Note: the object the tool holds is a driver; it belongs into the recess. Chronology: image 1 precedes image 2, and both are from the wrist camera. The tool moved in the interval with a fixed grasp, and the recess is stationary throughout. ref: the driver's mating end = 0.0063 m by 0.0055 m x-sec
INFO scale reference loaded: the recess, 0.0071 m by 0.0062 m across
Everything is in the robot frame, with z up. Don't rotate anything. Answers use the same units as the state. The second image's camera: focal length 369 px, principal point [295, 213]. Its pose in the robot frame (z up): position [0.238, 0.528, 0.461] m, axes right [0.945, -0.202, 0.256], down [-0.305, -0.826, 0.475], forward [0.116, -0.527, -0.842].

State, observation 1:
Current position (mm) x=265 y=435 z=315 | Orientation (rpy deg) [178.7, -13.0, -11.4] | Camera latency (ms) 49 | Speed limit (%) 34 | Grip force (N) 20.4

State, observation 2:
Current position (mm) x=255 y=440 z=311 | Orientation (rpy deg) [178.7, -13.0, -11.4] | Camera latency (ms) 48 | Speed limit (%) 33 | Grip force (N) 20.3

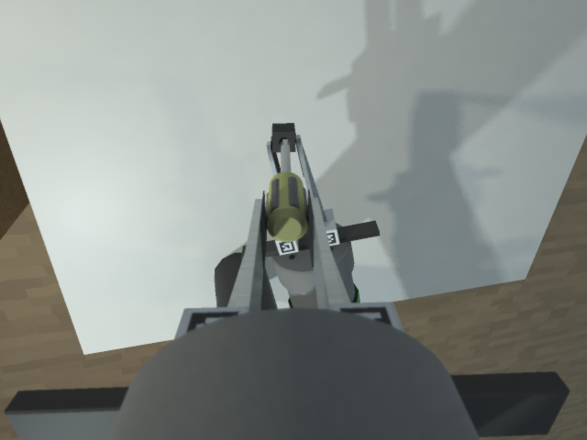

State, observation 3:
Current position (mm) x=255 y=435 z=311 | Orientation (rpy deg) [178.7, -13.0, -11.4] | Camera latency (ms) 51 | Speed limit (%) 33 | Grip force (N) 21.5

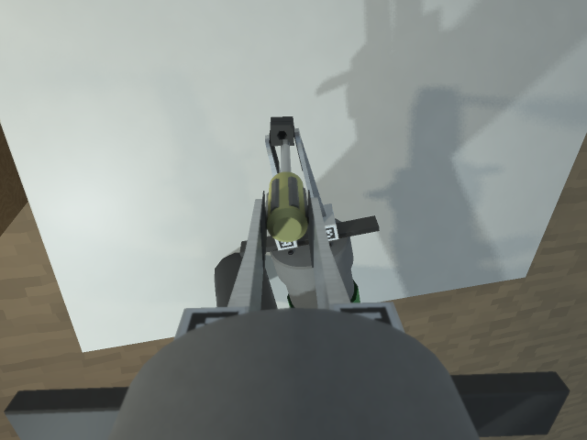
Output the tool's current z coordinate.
311 mm

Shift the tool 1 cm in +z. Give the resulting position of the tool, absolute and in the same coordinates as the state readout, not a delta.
x=255 y=435 z=321

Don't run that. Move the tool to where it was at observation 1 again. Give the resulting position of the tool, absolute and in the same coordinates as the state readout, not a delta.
x=265 y=435 z=315
